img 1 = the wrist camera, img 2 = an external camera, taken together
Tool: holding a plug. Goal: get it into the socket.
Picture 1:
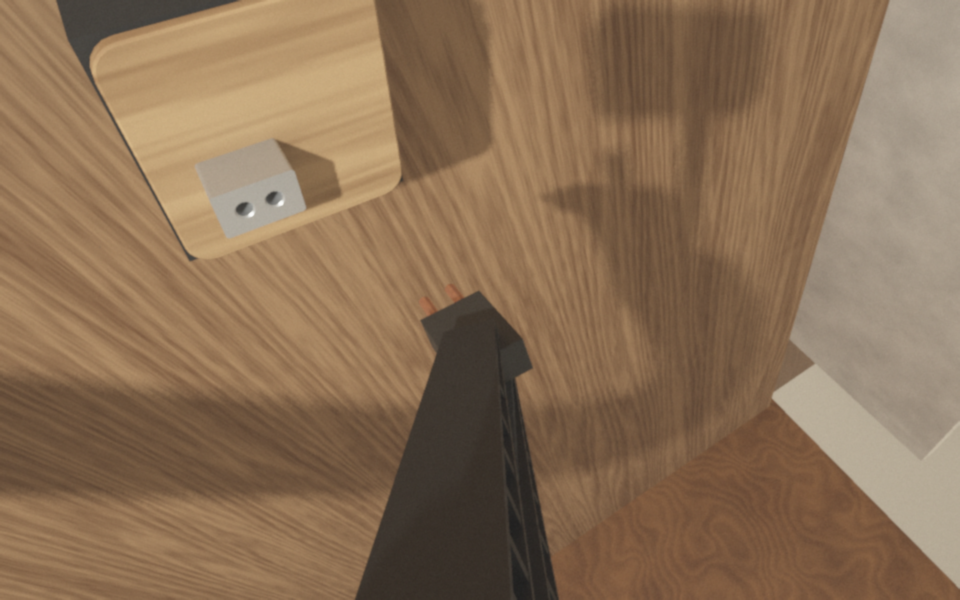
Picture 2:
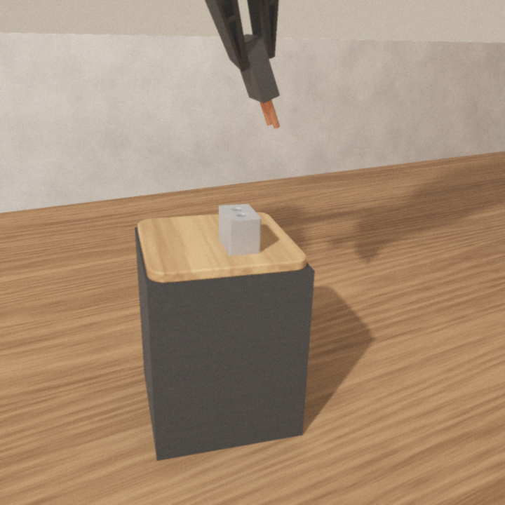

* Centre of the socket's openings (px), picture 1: [260, 204]
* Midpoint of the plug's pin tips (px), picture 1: [437, 295]
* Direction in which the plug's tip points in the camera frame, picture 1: [-0.36, -0.41, 0.84]
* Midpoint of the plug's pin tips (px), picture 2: [273, 125]
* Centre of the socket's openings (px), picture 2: [239, 212]
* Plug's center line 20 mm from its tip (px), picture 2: [260, 86]
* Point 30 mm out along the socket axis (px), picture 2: [240, 143]
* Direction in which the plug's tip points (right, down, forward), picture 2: [0.31, 0.79, 0.52]
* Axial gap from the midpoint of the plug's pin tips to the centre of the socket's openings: 31.5 mm
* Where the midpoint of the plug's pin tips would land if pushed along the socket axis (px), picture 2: [271, 188]
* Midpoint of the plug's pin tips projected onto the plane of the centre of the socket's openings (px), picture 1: [390, 227]
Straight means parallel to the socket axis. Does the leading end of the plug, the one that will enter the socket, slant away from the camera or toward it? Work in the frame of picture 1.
away
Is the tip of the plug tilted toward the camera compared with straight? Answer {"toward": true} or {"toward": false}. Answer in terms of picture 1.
{"toward": false}
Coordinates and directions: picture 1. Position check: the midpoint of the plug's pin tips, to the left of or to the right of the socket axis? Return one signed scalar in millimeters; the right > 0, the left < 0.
28.0
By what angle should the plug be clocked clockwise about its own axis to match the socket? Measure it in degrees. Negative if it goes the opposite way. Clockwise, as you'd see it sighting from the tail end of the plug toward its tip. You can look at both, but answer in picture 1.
7
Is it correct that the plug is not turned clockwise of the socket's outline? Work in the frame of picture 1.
Yes
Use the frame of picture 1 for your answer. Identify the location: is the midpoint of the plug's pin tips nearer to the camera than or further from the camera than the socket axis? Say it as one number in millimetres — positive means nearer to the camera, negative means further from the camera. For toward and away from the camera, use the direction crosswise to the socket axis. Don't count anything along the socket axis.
-31.1
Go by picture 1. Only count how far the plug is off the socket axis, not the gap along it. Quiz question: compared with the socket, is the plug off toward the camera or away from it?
Away from it
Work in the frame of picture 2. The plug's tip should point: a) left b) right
a
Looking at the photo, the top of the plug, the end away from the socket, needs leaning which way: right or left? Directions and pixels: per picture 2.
right
